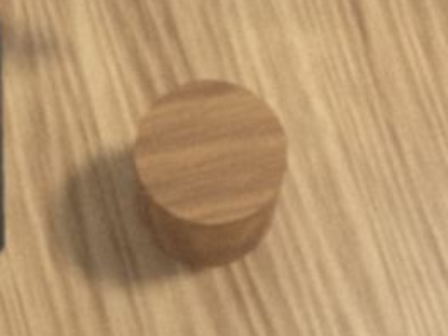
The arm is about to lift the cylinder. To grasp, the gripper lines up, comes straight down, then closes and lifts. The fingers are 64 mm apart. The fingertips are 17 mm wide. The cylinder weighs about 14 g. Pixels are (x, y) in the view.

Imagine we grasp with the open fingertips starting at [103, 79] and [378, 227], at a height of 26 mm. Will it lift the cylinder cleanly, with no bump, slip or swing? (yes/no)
yes
